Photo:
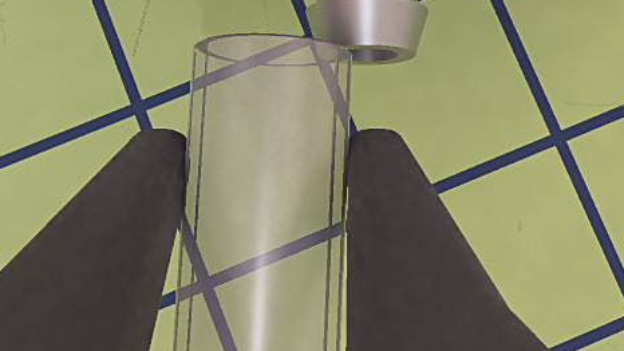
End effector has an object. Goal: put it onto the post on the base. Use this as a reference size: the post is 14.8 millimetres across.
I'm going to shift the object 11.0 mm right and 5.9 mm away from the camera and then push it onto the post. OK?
Not yet. Tilt the object's rear end 2° right, pivoting on its leading end. Then make that move, and slide it straight on.

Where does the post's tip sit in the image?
(367, 55)

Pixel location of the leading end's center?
(272, 50)

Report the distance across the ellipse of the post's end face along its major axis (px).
96 px

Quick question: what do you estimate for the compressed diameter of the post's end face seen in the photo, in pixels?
20 px

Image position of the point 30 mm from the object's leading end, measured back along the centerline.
(258, 318)

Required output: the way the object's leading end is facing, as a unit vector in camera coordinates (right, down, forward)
[0.04, -0.97, 0.23]

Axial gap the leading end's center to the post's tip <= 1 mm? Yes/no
Yes

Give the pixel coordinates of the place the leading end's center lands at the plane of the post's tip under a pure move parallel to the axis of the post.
(272, 44)
